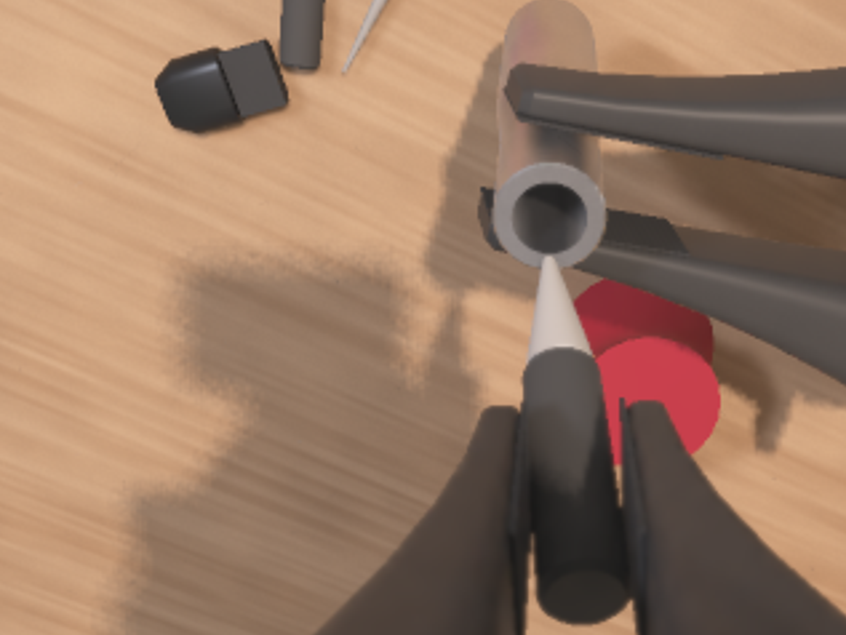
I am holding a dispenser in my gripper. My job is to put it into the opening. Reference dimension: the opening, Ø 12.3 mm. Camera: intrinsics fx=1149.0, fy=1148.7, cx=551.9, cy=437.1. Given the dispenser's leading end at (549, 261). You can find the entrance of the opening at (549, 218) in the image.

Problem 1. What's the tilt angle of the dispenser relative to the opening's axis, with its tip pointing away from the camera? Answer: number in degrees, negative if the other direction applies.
-6
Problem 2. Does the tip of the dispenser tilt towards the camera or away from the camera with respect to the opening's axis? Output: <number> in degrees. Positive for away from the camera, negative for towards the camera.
-6
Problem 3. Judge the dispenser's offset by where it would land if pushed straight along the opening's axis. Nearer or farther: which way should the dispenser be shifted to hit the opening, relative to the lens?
Nearer
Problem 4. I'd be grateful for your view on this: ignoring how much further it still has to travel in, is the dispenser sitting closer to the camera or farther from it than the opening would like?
farther
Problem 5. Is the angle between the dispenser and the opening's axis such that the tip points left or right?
Left
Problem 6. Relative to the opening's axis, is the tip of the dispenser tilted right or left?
Left
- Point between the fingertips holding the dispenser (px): (574, 458)
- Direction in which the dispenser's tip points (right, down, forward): [-0.06, -0.63, 0.77]
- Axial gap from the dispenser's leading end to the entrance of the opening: 0.0015 m
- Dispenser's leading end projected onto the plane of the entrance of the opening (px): (549, 257)
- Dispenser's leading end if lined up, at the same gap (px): (549, 222)
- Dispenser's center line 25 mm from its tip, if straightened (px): (549, 334)
